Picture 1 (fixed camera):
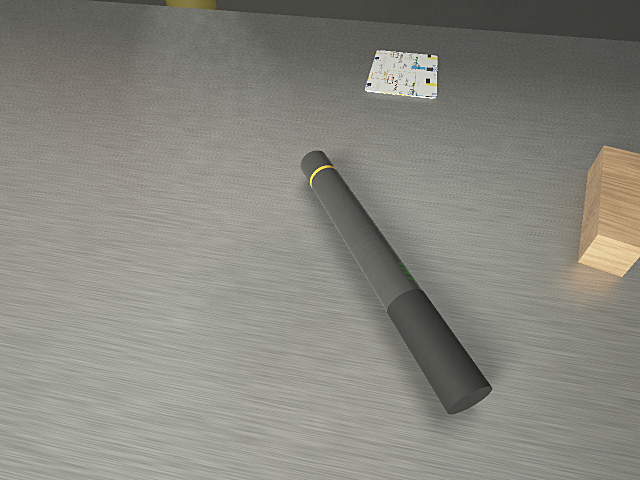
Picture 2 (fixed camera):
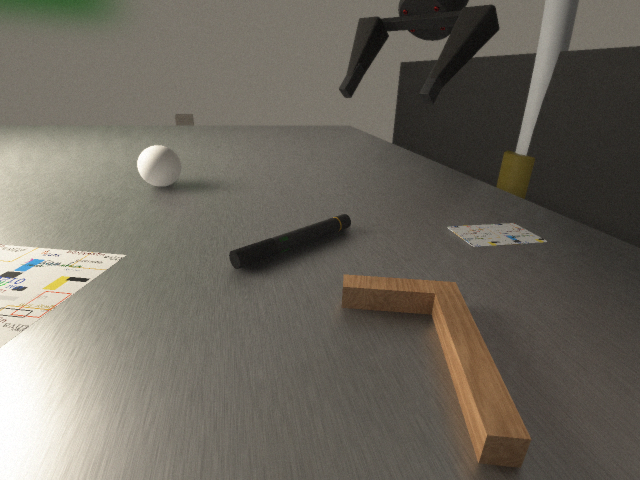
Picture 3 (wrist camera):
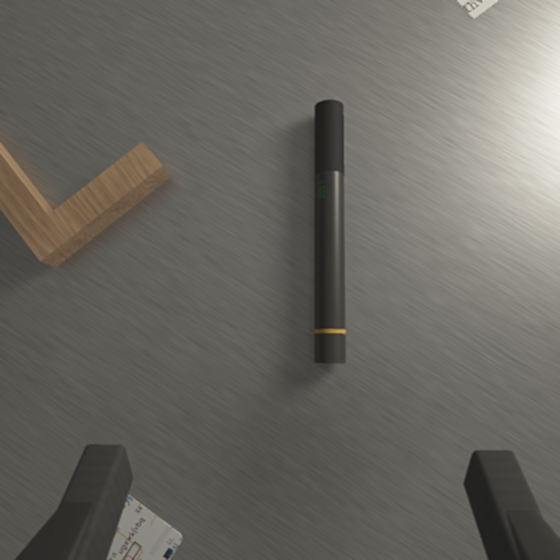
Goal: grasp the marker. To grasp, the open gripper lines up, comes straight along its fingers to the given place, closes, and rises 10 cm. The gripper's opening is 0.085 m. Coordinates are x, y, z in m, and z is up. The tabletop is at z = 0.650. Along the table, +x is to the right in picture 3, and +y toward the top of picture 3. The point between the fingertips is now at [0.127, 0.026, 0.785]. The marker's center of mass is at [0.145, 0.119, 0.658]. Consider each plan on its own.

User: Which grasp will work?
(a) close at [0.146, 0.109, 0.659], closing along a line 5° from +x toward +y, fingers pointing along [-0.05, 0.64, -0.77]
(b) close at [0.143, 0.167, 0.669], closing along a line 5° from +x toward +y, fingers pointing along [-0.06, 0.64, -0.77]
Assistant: (a)

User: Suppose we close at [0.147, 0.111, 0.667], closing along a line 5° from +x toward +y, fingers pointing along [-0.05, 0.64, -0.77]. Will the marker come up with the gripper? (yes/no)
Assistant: no

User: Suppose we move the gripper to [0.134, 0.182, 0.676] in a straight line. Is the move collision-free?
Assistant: Yes

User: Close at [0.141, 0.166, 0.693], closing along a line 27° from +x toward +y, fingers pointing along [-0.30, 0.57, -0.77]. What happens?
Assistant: The fingers miss it, and close on air.

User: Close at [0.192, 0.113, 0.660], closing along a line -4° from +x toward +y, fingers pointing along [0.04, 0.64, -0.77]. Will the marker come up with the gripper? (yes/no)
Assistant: no

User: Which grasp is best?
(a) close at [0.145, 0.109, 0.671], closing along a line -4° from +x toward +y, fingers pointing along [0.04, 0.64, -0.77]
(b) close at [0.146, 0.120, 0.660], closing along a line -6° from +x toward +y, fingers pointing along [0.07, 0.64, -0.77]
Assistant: (b)

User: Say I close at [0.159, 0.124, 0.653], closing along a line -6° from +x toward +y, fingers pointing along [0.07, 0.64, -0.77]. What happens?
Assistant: A finger hits the table on the way in.
